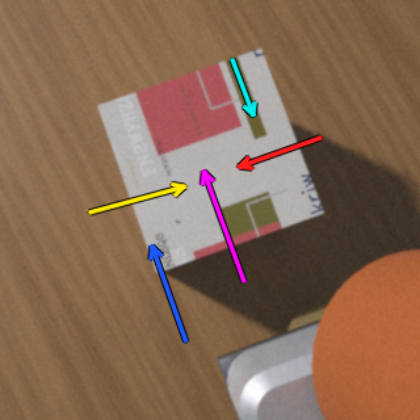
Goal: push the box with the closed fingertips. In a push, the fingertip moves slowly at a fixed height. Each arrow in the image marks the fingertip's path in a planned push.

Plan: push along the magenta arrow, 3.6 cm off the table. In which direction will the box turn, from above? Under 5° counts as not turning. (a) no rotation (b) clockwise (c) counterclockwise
a
